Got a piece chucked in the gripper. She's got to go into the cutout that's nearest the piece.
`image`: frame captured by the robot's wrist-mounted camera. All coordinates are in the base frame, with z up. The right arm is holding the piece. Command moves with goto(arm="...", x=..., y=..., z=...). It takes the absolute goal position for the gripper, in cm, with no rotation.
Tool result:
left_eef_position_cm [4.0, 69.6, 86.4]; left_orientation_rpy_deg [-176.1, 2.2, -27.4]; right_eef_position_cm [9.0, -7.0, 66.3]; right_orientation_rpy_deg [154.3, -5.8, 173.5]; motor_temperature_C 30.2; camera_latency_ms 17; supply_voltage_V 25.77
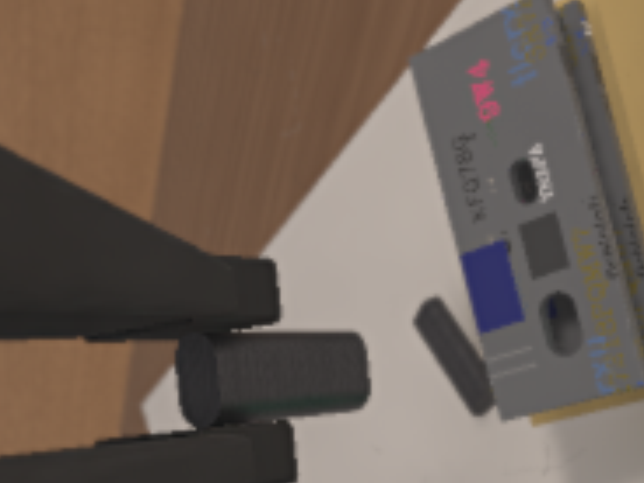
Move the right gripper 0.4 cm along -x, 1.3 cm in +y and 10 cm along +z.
goto(arm="right", x=8.6, y=-5.7, z=76.3)
